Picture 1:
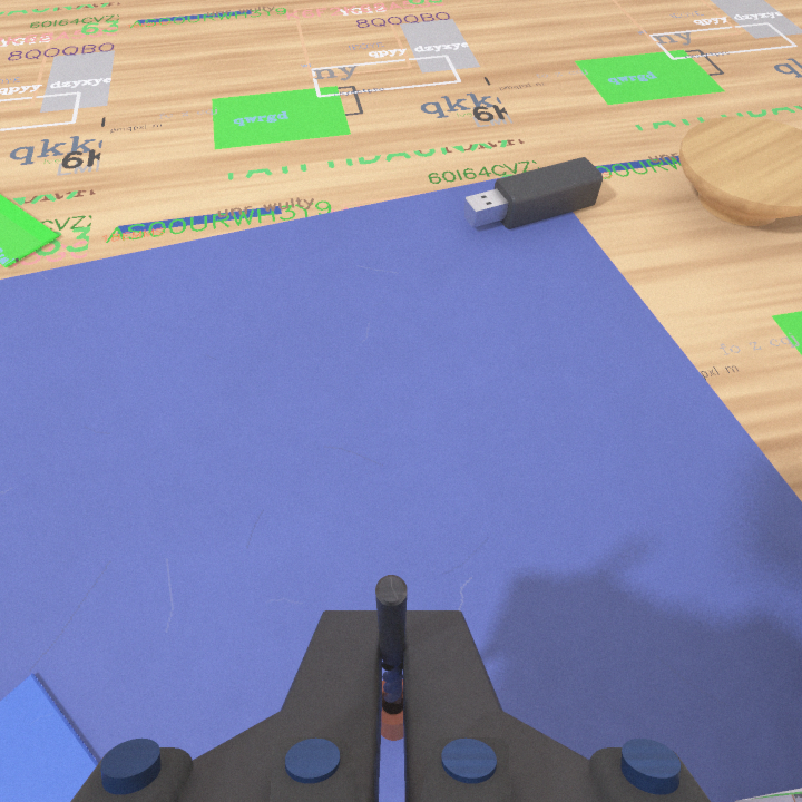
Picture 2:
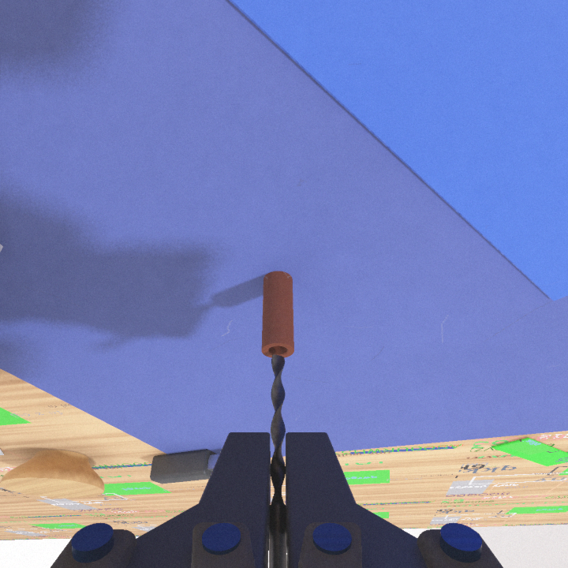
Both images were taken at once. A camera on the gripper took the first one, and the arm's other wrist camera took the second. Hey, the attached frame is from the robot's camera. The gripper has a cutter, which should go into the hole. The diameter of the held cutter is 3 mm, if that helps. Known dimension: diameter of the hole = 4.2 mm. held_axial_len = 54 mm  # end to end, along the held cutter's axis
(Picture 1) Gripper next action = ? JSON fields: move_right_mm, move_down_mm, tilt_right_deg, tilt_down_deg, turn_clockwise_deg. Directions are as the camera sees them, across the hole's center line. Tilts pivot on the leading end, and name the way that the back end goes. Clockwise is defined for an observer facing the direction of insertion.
{"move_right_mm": 0.1, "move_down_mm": 0.2, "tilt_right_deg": 0, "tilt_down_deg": 0, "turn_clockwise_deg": 0}

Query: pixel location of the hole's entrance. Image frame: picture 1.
(393, 700)

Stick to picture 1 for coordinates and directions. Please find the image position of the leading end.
(392, 697)

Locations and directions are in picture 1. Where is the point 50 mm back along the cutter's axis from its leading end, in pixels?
(391, 603)

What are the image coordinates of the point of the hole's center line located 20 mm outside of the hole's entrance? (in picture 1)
(392, 674)

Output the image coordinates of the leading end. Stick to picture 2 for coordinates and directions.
(278, 356)

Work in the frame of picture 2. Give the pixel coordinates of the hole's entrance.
(277, 351)

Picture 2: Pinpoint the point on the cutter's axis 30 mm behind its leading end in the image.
(277, 505)

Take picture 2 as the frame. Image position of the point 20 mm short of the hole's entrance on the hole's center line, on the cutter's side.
(277, 442)

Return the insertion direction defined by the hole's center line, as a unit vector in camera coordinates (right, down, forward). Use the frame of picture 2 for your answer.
[0.00, -0.81, 0.59]

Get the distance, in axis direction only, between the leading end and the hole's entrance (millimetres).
1.3 mm

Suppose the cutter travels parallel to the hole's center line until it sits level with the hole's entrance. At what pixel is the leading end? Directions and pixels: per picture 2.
(278, 351)

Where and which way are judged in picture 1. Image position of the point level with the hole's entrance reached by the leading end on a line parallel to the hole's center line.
(393, 699)
